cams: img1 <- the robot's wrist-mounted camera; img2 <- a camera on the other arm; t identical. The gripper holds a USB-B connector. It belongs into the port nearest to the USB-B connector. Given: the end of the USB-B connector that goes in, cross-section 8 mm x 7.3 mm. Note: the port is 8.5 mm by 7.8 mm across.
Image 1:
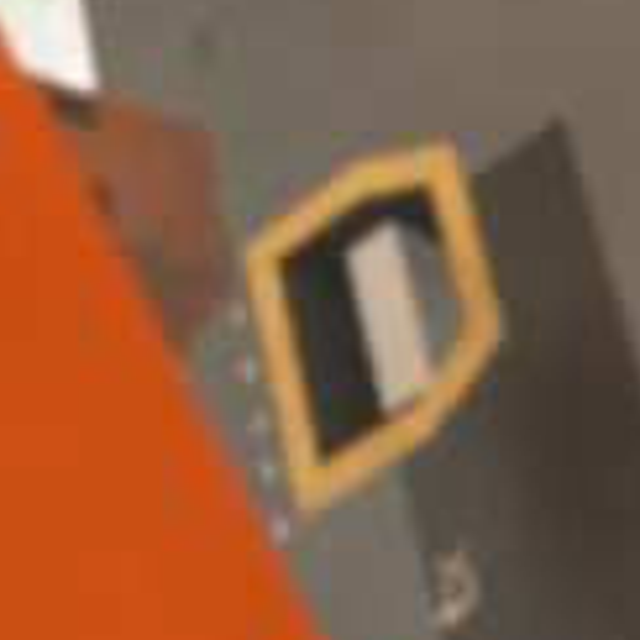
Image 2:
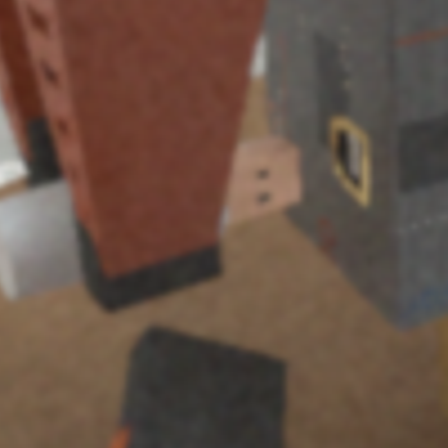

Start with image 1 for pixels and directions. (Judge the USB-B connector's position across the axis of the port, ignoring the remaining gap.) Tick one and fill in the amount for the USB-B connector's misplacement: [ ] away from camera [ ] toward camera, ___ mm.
Toward camera, 1.0 mm

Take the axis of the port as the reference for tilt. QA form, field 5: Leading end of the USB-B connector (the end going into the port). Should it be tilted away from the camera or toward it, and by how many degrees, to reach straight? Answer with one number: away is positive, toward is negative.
4°

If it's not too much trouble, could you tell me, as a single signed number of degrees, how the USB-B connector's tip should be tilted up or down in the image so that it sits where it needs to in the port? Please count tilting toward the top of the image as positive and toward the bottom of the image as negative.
-4°

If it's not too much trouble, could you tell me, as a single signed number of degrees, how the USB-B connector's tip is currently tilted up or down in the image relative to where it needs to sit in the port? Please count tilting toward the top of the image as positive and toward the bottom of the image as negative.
+4°

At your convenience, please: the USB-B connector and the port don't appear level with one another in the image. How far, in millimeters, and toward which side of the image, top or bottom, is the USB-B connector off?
Toward the bottom, 1.1 mm

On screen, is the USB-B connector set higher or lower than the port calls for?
lower
